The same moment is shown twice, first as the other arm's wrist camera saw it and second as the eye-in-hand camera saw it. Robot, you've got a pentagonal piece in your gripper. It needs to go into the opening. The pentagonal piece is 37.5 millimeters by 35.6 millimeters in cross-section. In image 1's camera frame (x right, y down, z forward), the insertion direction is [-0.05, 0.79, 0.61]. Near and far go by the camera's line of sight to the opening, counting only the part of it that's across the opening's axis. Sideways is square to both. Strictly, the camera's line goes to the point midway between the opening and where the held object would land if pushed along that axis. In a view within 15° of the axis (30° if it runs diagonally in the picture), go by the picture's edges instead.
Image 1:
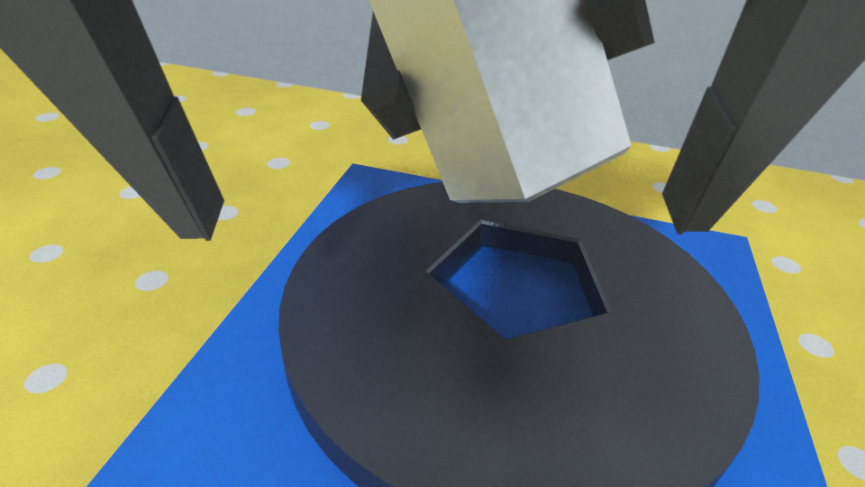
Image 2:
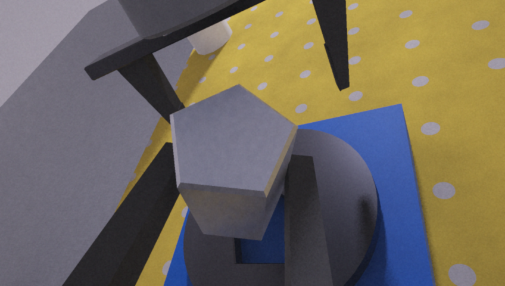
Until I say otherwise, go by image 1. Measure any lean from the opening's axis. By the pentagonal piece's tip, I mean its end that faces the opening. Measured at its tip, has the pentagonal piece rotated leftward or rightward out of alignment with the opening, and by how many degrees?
Rightward, 29°
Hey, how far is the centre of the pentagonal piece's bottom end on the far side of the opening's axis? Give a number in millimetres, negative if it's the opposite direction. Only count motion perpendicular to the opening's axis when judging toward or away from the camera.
1.2
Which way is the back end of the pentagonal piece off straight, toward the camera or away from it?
Away from the camera, by 12°.
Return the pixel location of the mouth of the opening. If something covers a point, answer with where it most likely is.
(520,272)
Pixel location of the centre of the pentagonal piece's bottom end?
(539,171)
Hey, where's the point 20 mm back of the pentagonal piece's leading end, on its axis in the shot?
(507,78)
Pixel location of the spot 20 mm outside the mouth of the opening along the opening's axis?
(534,201)
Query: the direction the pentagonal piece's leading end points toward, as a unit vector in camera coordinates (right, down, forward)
[0.38, 0.87, 0.31]
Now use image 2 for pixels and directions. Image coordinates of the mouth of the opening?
(265,225)
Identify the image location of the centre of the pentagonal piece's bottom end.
(237,199)
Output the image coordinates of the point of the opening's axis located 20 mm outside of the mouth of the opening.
(245,205)
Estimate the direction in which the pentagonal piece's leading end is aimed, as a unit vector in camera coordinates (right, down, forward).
[0.01, 0.48, 0.88]
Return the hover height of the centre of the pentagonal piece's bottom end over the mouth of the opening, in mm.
26.9
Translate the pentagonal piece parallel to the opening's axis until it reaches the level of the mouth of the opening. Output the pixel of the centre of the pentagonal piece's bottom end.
(265,227)
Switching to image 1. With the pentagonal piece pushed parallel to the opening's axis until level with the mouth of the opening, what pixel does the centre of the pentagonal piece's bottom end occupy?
(520,269)
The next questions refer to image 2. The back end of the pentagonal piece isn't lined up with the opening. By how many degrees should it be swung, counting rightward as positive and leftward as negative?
-11°
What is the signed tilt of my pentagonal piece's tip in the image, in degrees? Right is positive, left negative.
-11°
